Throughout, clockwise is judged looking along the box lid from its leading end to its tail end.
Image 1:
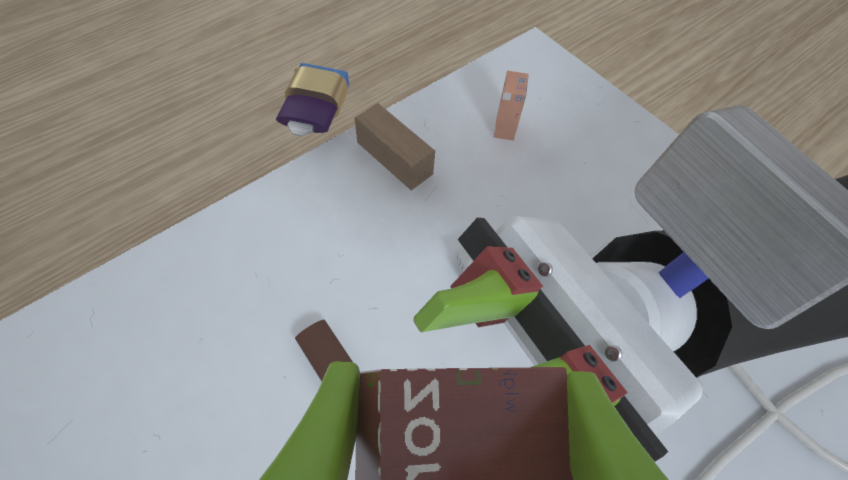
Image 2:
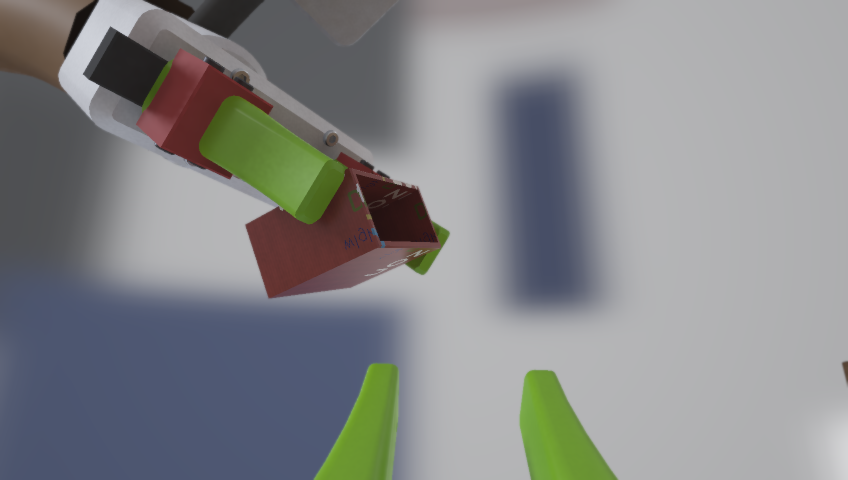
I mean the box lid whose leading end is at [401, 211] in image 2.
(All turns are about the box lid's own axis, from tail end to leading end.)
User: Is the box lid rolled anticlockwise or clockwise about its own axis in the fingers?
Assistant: Anticlockwise
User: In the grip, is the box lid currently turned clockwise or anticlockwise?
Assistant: Anticlockwise
